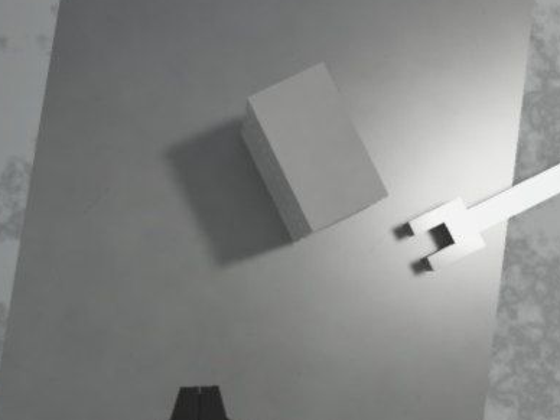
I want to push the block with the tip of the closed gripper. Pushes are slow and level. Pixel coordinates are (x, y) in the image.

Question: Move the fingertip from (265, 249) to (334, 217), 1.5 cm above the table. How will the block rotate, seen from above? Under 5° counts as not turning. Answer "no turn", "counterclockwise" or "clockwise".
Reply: counterclockwise
